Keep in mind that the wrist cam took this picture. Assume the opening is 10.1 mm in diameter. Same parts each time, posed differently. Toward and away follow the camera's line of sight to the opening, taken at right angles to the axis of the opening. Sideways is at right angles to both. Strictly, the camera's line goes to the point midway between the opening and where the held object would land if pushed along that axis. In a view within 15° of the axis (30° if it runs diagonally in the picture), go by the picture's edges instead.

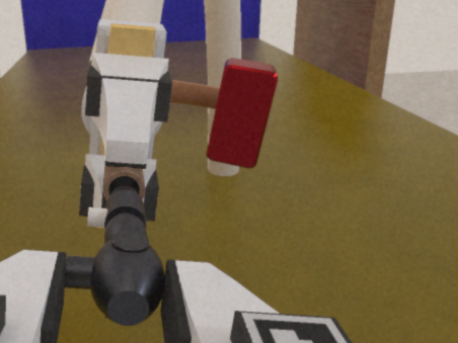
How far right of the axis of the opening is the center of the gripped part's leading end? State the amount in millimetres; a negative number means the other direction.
0
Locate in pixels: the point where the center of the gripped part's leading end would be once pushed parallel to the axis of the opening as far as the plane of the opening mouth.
(124, 190)

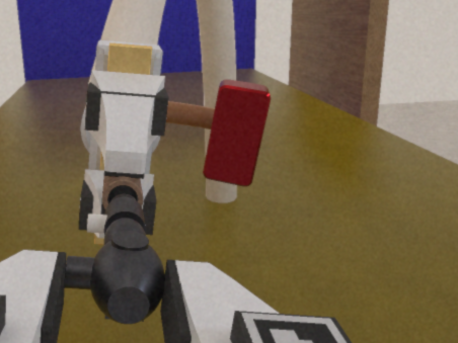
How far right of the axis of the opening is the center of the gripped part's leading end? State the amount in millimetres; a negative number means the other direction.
0
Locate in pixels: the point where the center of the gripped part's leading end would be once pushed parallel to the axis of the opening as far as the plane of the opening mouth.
(123, 195)

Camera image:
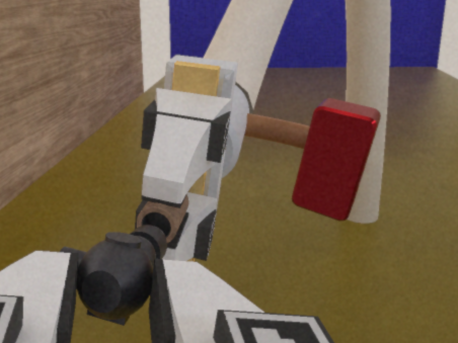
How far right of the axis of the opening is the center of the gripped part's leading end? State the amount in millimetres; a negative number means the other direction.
+1
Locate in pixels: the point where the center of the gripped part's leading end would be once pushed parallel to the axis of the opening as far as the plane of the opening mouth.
(160, 226)

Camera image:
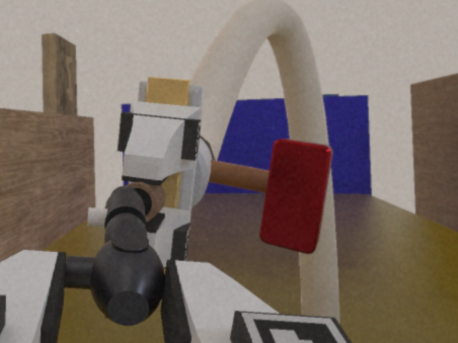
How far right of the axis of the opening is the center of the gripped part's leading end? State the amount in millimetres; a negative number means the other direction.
-2
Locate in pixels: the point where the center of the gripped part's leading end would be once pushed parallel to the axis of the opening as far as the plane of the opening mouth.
(130, 195)

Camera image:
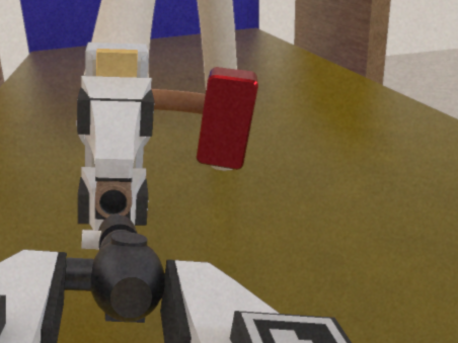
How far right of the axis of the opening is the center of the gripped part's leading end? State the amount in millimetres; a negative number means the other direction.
+1
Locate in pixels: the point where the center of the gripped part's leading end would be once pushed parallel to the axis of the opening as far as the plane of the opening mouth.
(116, 196)

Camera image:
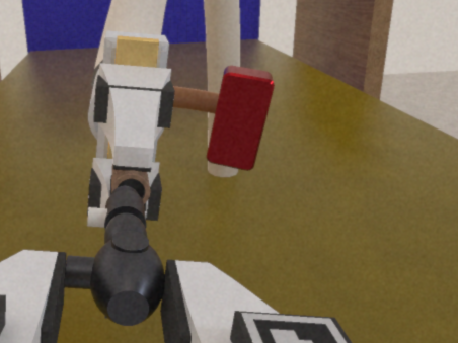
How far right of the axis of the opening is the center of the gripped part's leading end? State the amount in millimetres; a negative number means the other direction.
-2
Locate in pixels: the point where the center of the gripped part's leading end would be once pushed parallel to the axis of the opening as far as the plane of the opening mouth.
(123, 176)

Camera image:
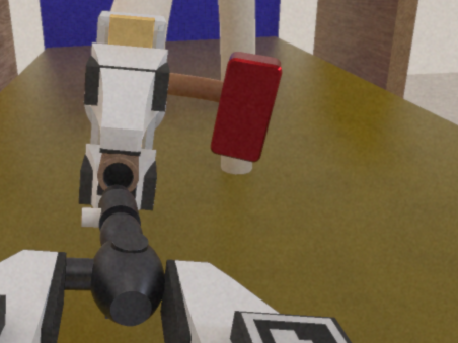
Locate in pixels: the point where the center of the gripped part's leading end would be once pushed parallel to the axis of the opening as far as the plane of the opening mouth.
(117, 185)

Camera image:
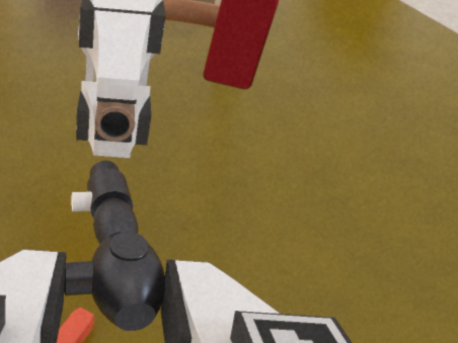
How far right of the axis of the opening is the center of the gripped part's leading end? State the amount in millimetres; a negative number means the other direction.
-3
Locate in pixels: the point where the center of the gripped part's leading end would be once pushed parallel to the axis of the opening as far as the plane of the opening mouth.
(107, 133)
